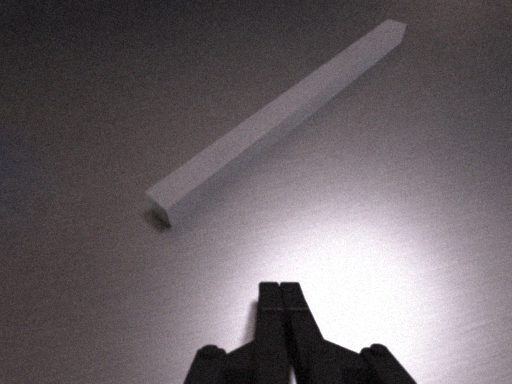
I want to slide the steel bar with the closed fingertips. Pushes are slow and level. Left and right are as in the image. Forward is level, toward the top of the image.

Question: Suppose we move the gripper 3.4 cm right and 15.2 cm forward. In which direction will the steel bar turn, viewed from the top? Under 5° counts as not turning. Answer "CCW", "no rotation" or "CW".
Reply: no rotation
